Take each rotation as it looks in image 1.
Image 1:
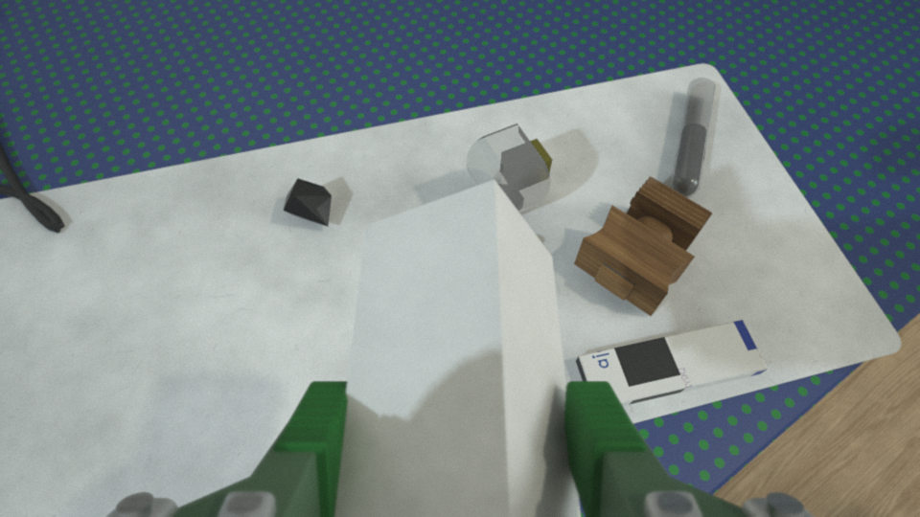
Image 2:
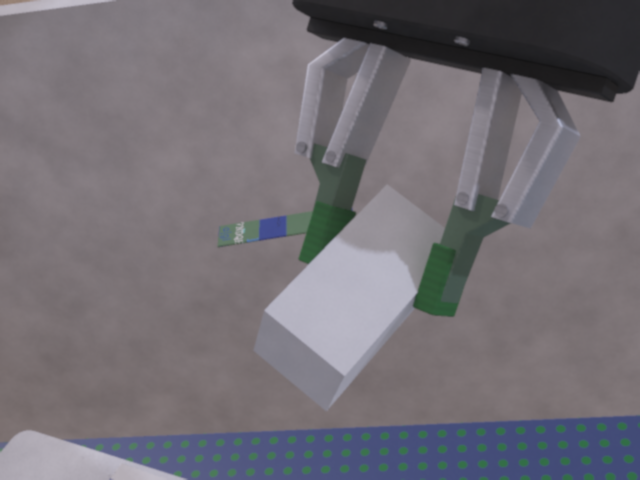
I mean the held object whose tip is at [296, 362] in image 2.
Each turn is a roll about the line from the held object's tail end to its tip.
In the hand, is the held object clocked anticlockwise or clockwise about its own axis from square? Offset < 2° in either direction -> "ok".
anticlockwise
